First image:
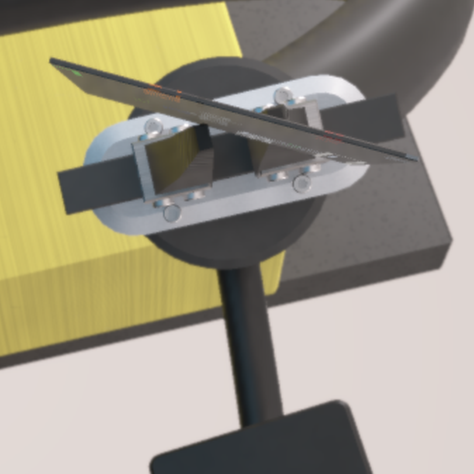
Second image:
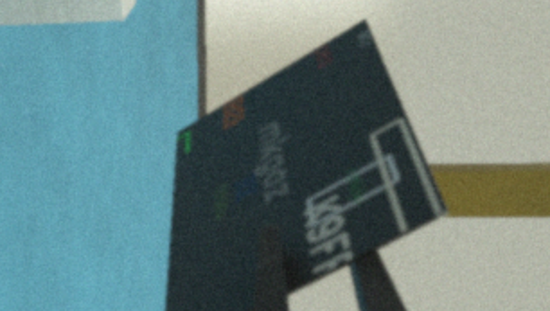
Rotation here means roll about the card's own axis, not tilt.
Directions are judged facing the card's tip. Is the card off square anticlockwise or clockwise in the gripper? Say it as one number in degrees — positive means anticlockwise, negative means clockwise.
-29

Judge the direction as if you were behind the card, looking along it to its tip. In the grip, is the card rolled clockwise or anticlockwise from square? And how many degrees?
anticlockwise, 29°

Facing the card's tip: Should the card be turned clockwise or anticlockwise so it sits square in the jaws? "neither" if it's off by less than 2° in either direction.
anticlockwise

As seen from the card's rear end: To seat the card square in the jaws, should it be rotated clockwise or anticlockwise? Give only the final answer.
clockwise

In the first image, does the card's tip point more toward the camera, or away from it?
toward
